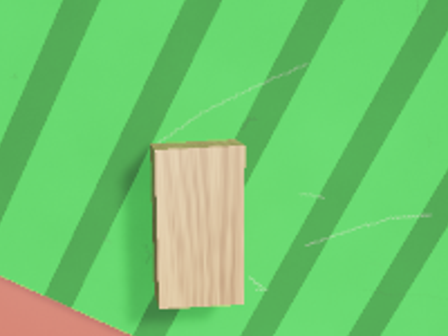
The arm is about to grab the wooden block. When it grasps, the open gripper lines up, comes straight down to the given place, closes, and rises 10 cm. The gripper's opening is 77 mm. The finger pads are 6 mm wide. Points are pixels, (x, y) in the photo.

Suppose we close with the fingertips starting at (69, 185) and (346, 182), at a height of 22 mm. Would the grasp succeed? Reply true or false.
false
